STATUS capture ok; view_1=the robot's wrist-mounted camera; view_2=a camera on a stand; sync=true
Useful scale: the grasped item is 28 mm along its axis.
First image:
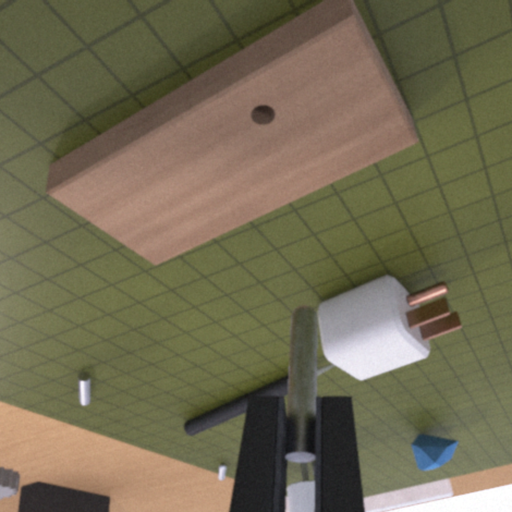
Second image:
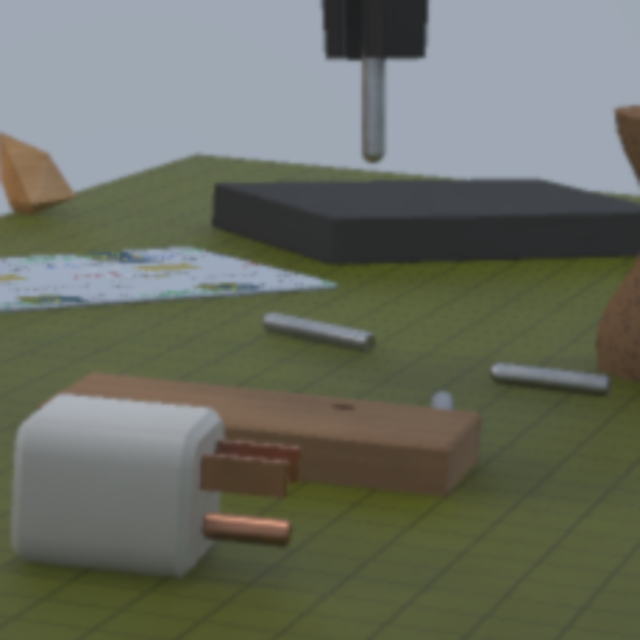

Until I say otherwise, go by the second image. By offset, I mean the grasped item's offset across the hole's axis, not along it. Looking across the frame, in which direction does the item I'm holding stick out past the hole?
To the right.
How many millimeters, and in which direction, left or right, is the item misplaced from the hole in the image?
2.8 mm, right
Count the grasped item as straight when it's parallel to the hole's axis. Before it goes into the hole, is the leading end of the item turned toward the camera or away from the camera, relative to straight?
toward
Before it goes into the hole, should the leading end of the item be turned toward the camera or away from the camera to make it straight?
away
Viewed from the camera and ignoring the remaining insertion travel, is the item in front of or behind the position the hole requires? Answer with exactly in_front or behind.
in_front
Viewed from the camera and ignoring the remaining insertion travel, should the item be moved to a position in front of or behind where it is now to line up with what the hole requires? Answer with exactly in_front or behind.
behind
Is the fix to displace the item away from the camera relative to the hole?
Yes
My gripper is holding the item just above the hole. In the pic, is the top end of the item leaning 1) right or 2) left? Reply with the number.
2
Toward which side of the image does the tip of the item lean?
Right
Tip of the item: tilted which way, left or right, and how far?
4° to the right
